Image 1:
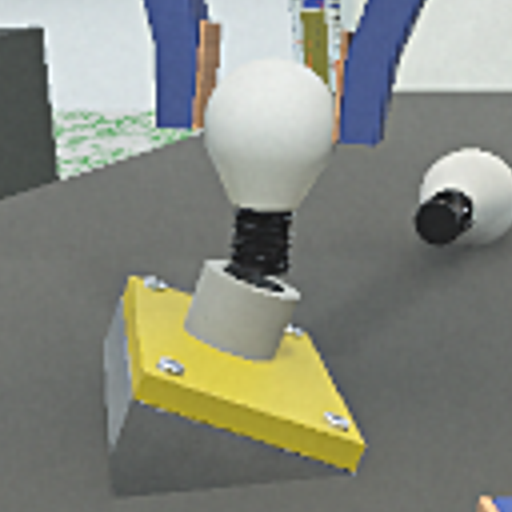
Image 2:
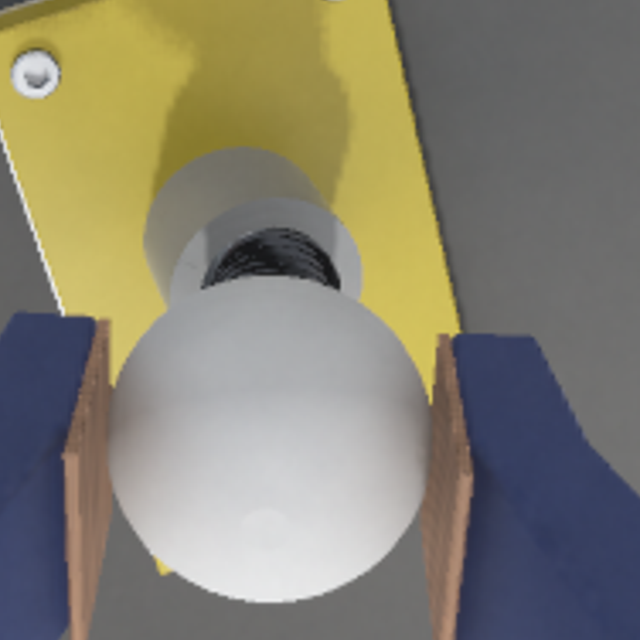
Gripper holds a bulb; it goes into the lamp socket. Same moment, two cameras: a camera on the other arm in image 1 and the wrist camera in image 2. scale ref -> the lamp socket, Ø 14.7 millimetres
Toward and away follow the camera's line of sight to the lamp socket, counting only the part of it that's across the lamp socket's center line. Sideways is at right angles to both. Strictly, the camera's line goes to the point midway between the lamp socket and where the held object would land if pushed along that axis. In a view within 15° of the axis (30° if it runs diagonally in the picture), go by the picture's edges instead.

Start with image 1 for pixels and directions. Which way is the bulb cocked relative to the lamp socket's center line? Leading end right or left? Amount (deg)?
16 deg right
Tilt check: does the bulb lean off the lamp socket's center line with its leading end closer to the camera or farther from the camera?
closer
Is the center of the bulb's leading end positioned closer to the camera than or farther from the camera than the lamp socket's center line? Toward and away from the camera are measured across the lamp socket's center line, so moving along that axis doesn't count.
farther
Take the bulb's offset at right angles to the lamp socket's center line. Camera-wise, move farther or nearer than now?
Nearer
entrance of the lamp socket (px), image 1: (252, 278)
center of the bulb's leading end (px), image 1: (258, 270)
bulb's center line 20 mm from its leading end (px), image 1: (266, 178)
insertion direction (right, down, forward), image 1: [-0.33, 0.91, 0.23]
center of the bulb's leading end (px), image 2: (276, 286)
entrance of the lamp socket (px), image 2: (267, 290)
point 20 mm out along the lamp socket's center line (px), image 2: (320, 379)
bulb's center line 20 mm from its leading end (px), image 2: (272, 377)
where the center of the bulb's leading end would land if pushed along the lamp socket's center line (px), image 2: (271, 278)
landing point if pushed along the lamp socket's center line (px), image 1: (255, 278)
